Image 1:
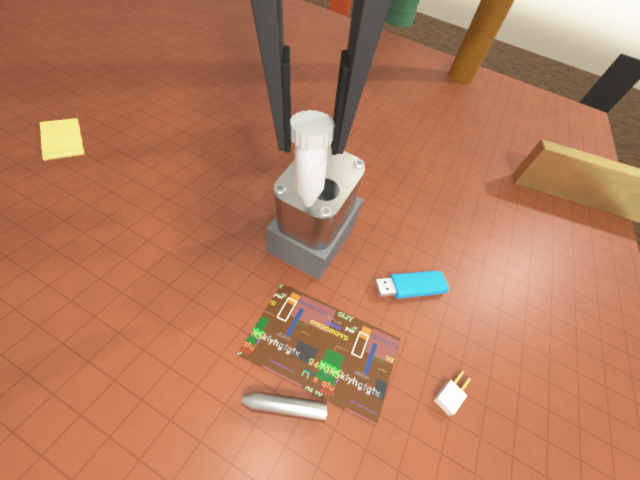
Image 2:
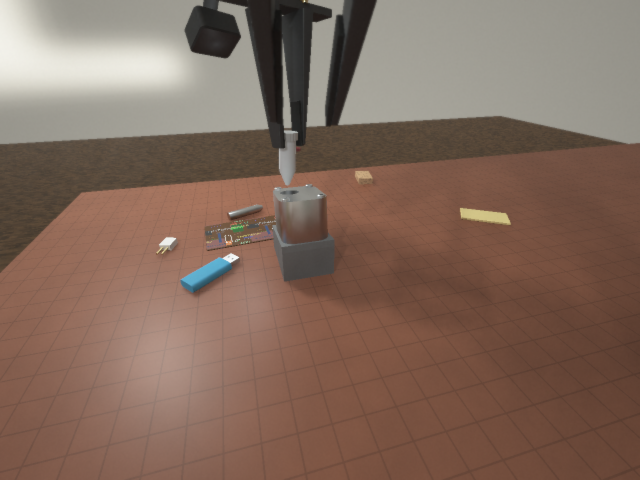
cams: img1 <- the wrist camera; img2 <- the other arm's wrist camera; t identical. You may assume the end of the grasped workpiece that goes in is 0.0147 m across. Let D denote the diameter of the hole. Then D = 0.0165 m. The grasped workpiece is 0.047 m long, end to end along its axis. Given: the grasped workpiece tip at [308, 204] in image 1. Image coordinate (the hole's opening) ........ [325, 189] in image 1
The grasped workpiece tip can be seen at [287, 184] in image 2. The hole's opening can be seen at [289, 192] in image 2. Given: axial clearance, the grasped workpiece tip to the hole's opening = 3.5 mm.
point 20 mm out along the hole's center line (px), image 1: [328, 163]
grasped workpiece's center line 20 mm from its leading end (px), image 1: [309, 174]
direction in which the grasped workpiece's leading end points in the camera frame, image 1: [-0.07, 0.56, 0.82]
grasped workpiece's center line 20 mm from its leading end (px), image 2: [287, 162]
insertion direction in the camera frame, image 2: [0.05, 0.93, 0.36]
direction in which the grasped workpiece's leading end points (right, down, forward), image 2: [-0.04, 0.90, 0.43]
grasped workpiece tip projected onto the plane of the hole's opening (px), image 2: [287, 188]
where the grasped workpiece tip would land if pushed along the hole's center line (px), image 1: [308, 208]
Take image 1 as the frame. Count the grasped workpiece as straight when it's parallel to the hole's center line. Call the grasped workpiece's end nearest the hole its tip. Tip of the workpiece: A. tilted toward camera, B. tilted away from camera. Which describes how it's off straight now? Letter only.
A
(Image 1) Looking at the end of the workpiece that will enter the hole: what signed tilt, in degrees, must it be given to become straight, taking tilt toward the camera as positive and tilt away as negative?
-7°
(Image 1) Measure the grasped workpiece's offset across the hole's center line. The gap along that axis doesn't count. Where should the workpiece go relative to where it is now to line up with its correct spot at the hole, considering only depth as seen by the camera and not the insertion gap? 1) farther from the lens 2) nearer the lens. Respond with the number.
1
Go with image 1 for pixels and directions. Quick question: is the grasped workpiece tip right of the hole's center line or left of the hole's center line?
left
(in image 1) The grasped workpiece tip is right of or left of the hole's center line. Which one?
left
